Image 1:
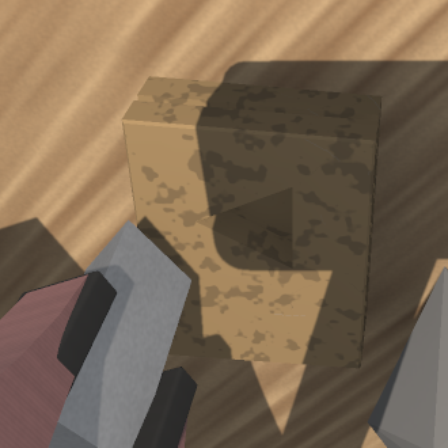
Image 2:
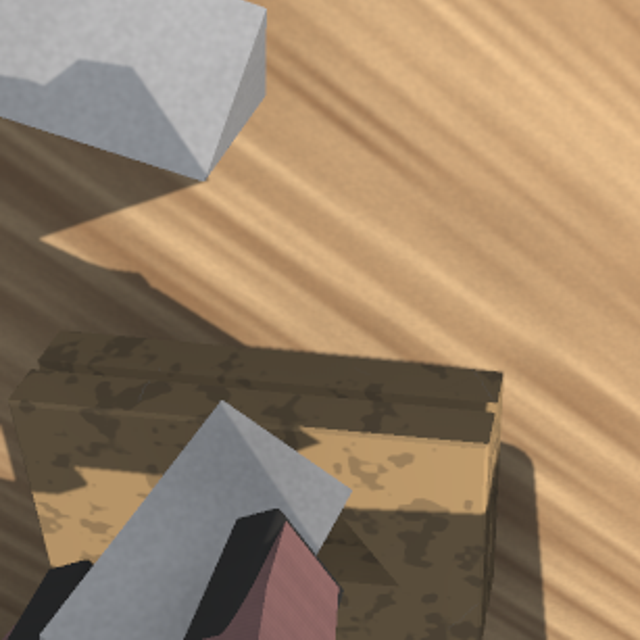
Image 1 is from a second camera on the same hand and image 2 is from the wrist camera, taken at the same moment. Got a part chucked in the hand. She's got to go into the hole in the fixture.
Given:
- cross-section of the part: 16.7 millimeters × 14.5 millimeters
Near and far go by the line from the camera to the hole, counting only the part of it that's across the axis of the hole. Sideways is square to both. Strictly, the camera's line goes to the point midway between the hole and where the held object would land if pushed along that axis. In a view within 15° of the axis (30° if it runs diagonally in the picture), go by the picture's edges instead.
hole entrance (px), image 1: [260, 226]
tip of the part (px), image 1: [135, 257]
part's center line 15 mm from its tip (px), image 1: [99, 348]
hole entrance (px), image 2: [325, 552]
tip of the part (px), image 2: [267, 467]
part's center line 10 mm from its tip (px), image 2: [217, 541]
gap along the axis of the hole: 4.5 mm
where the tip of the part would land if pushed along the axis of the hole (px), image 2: [280, 436]
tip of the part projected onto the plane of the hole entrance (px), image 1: [145, 236]
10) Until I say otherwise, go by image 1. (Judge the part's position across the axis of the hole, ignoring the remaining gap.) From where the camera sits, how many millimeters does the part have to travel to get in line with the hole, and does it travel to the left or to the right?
16.3 mm, to the right
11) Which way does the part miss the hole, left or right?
left
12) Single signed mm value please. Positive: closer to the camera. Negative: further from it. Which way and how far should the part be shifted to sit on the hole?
9.8
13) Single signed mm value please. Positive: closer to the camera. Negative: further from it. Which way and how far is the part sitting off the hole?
-9.8
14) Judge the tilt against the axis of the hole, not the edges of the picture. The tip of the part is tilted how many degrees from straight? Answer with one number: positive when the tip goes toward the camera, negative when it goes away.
+9°
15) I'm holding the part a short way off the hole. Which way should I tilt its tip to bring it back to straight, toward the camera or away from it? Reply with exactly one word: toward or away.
away
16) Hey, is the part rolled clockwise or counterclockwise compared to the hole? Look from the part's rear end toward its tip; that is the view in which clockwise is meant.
counterclockwise
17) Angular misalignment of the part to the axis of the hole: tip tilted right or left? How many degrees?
3° left
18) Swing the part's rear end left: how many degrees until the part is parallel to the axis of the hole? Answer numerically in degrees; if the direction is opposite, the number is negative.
+3
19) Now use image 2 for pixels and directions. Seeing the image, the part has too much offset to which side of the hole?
The left
